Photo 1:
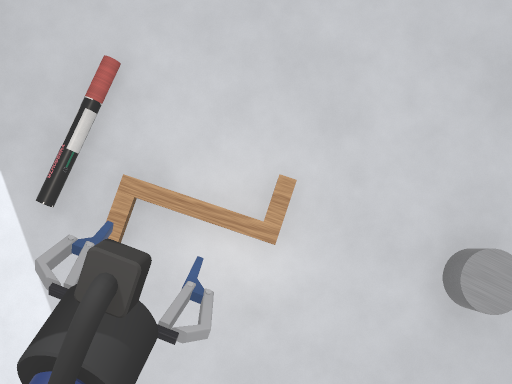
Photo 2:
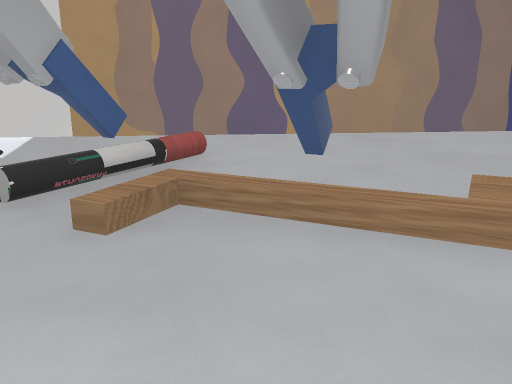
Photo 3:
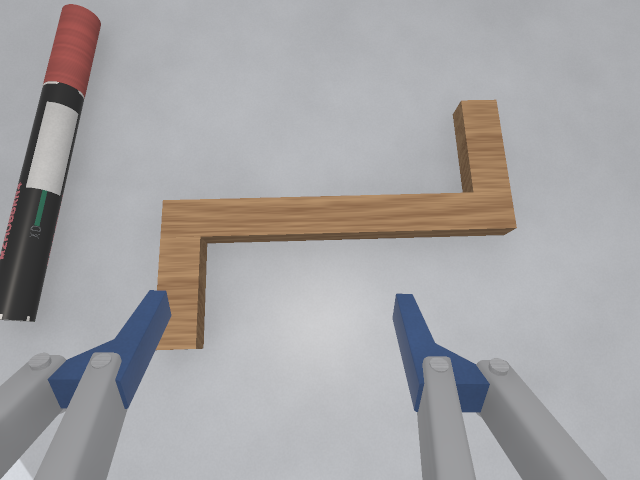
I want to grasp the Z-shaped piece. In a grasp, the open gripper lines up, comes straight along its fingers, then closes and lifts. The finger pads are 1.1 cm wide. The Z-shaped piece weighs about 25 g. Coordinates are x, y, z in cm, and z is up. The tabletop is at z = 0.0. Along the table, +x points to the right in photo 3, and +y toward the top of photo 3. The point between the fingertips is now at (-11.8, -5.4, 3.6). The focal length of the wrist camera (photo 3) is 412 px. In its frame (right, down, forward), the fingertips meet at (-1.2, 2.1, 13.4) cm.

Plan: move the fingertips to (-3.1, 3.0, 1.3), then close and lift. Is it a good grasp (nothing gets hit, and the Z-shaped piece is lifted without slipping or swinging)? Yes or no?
Yes
